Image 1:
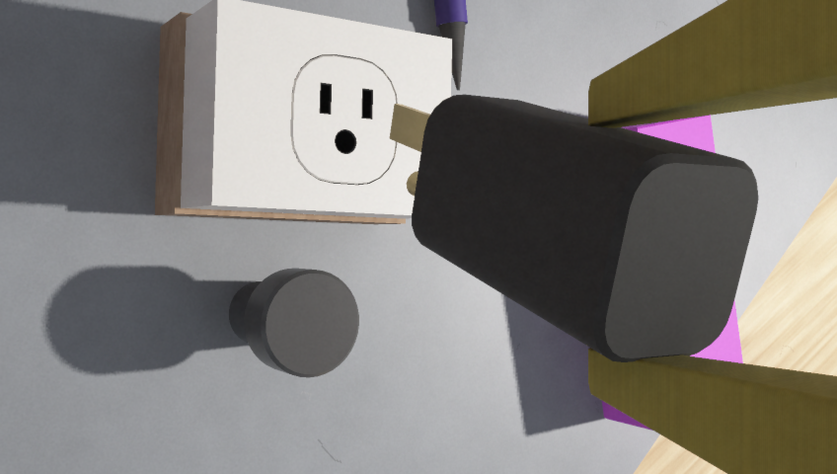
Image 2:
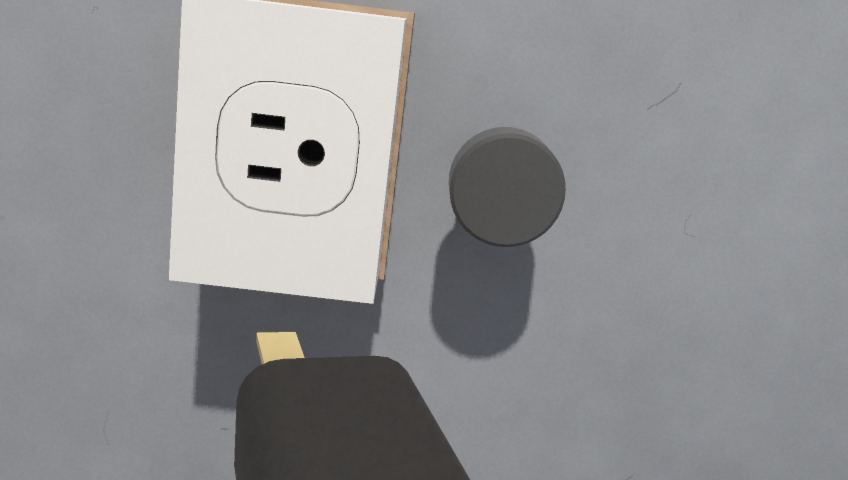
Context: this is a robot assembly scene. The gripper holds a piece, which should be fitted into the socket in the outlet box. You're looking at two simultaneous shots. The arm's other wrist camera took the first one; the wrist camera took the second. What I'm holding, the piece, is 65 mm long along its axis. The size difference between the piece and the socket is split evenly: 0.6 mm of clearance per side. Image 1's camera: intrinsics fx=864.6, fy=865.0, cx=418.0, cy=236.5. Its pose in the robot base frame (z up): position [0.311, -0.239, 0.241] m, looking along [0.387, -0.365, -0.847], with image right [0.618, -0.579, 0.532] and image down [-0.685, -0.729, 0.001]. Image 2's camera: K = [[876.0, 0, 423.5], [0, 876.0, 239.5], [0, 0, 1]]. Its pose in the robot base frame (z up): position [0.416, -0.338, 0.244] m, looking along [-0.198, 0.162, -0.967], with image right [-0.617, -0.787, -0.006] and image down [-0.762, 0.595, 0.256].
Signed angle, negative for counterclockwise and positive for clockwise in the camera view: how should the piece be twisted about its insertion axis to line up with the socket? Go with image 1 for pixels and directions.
2°
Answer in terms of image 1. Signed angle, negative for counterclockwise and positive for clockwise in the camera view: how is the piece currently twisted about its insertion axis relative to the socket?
-2°
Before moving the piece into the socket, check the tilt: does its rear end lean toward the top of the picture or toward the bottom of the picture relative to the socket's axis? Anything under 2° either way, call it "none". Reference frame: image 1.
Down
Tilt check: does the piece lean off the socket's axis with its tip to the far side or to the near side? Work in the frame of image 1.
Far side
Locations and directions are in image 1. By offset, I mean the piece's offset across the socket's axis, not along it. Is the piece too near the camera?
Yes
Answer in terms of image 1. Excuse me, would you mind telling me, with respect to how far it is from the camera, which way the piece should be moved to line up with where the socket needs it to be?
Farther from the camera
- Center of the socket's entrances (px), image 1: x=346, y=120
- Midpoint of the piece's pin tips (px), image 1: x=421, y=151
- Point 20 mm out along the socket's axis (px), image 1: x=382, y=111
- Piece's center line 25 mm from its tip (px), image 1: x=496, y=183
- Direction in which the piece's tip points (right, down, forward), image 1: [-0.48, -0.29, 0.83]
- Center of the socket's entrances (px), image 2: x=287, y=150
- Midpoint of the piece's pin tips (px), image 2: x=304, y=369
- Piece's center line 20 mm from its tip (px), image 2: x=325, y=429
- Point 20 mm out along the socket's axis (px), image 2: x=273, y=164
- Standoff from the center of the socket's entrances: 75.5 mm
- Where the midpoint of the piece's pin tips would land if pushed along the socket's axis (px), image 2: x=346, y=249
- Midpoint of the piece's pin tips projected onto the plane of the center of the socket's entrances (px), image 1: x=263, y=175
